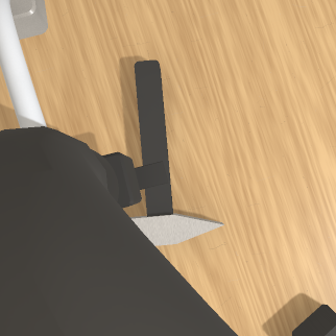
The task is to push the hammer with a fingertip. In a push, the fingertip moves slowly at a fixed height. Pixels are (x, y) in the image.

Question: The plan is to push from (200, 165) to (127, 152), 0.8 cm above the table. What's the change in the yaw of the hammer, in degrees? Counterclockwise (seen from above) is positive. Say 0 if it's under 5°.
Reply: 36
